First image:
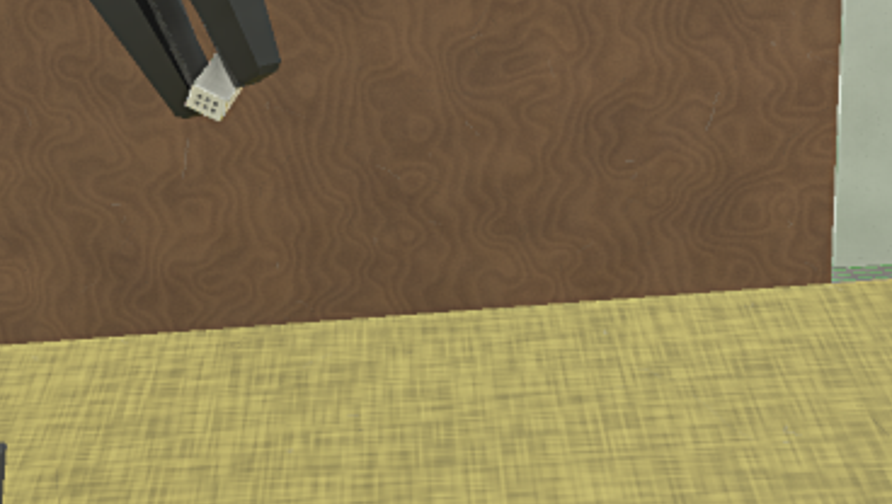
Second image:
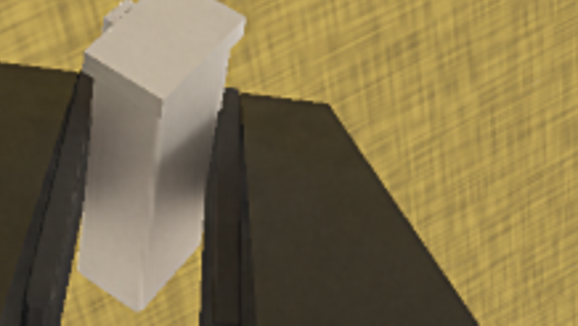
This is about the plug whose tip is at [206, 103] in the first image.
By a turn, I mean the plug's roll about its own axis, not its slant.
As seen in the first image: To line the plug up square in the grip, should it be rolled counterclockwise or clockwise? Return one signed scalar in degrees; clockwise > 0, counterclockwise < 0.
31

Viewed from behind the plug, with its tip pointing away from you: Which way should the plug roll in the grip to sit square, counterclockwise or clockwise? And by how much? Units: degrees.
31° counterclockwise
